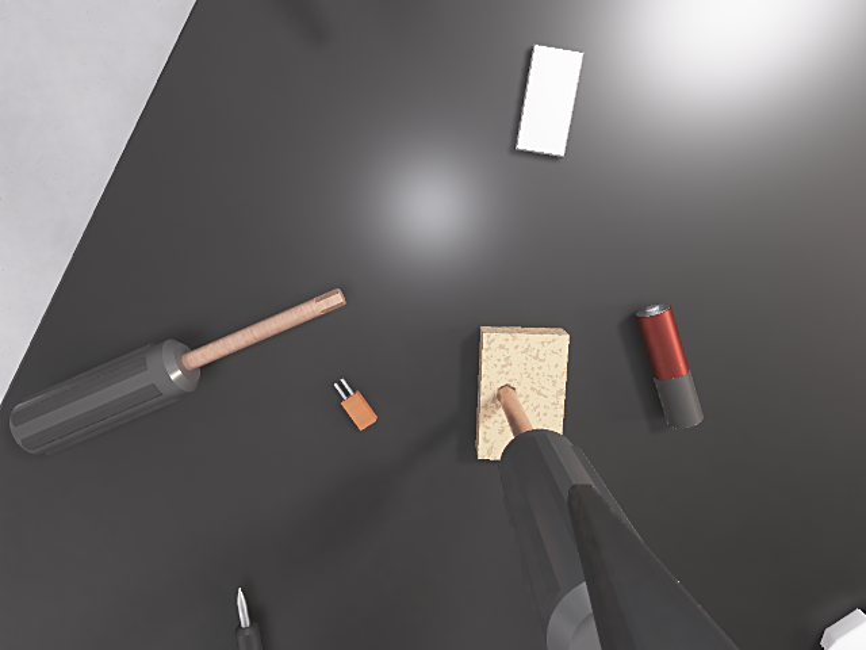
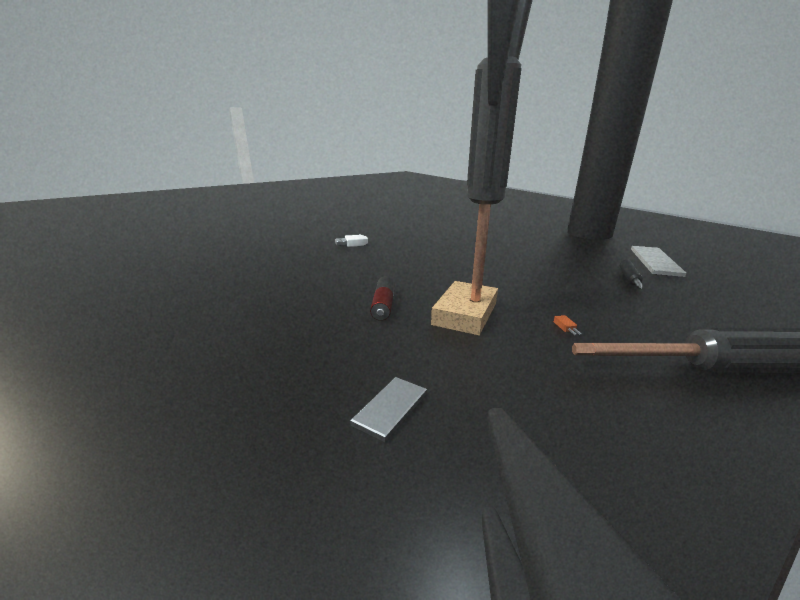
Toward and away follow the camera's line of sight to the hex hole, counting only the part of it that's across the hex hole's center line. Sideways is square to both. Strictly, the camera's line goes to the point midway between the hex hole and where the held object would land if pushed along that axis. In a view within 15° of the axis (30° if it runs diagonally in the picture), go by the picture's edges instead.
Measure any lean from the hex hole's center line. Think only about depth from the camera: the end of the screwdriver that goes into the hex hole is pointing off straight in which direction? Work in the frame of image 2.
Away from the camera
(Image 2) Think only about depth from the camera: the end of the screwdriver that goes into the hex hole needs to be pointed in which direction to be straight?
Toward the camera
